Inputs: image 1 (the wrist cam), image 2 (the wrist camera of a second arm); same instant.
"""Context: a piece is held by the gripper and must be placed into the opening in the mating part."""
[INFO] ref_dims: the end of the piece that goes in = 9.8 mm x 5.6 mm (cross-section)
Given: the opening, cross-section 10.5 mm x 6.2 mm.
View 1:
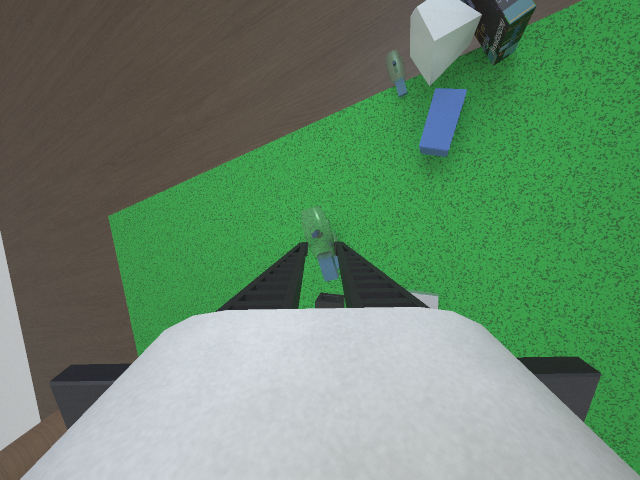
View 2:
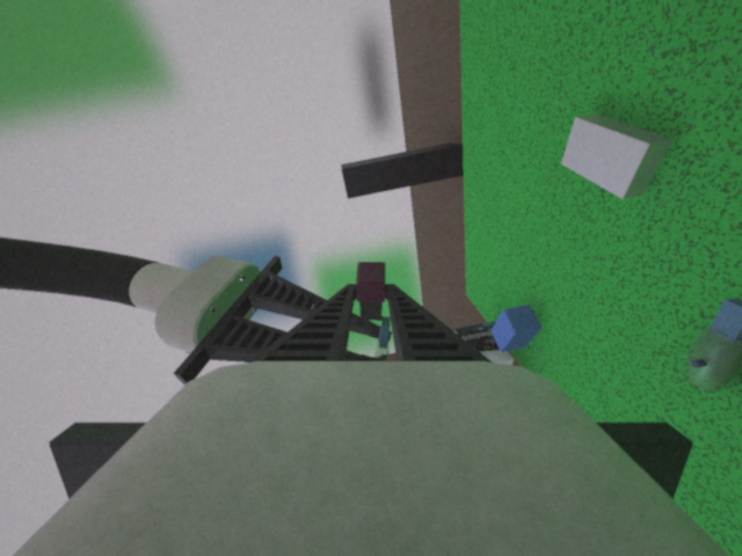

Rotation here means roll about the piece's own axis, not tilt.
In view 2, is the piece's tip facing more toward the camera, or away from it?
Toward
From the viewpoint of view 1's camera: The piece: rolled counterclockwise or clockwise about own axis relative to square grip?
Clockwise
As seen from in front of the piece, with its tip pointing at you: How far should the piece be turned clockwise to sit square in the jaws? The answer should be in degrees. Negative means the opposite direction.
12.9
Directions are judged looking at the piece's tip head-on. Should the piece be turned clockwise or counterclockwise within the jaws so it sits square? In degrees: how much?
Clockwise, 12.9 degrees
